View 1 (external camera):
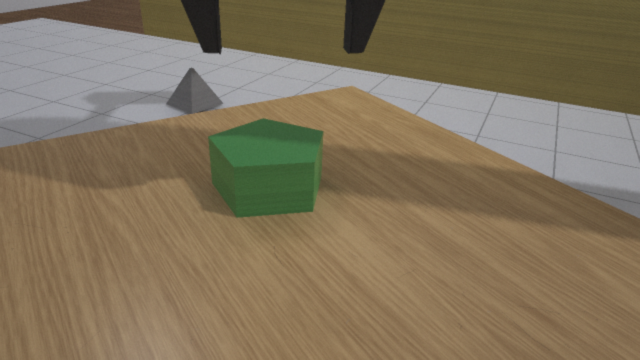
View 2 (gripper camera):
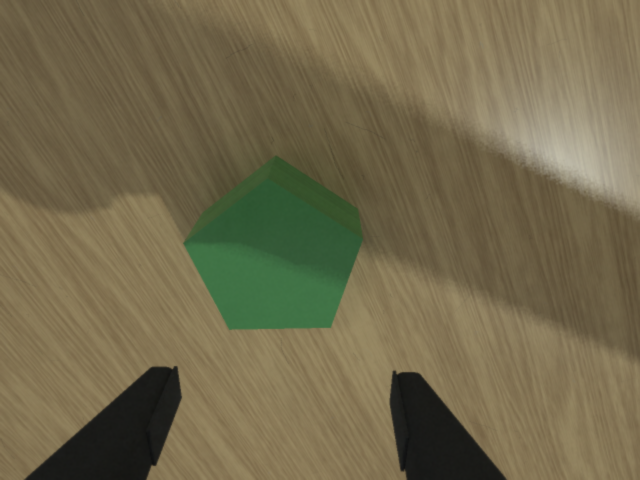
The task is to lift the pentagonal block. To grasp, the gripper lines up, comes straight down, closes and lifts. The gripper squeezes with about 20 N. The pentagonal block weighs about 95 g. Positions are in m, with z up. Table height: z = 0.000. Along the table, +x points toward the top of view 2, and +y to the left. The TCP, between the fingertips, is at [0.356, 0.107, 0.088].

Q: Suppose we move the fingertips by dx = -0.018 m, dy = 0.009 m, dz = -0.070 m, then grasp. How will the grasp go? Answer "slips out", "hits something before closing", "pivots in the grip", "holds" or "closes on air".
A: holds
